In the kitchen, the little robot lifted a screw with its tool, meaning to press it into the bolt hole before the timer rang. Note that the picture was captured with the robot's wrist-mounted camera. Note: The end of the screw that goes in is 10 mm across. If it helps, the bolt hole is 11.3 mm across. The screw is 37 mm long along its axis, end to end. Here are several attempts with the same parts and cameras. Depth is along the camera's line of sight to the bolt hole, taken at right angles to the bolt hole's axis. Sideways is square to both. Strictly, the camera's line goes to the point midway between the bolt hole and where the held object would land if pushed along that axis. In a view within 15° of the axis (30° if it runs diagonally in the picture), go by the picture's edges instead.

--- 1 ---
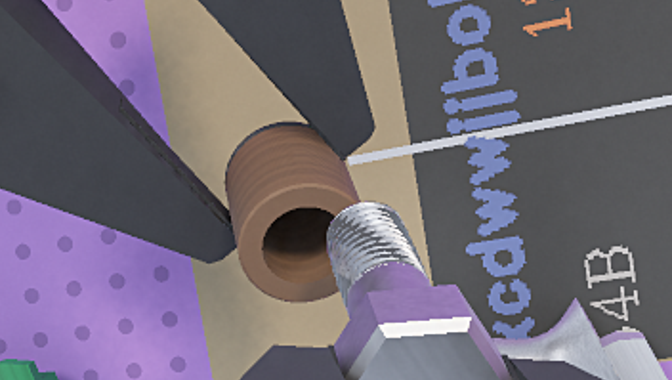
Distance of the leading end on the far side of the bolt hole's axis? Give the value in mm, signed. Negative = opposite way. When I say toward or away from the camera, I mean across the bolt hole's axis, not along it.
-4

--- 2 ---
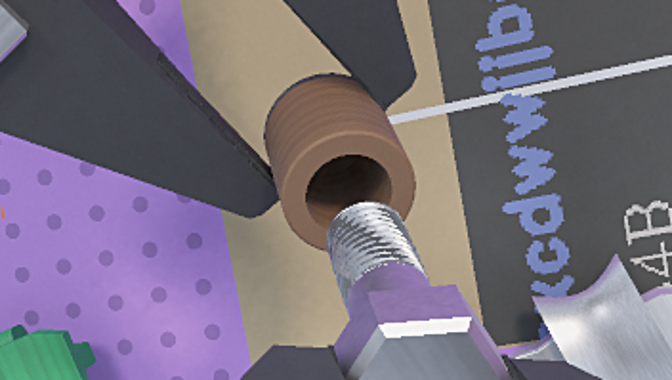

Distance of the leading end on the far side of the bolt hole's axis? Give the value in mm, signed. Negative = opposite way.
0

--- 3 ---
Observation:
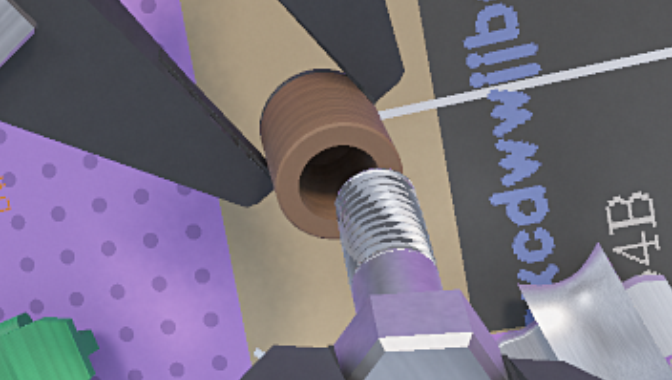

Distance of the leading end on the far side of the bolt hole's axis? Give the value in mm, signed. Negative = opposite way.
-7

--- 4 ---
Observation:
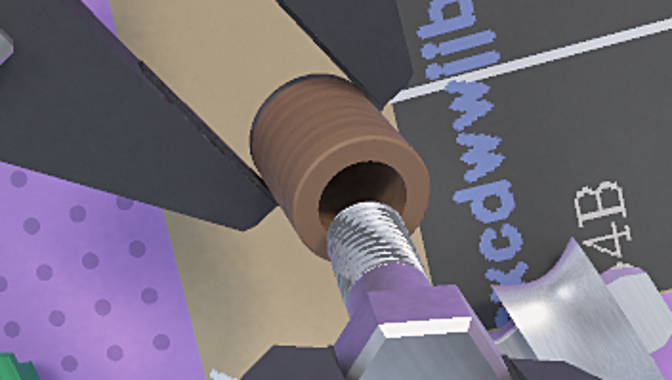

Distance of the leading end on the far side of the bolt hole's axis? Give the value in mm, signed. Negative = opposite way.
2

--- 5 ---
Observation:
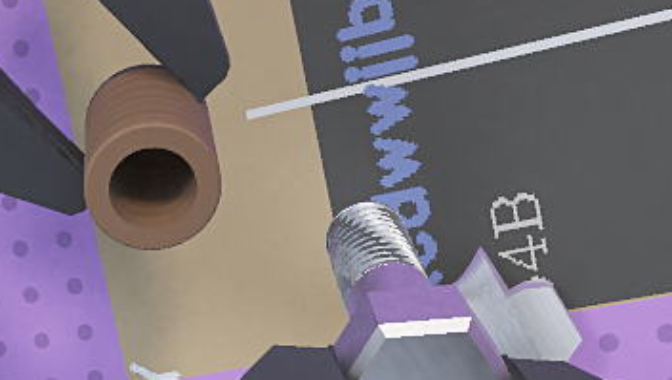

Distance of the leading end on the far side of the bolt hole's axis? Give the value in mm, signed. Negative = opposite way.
11
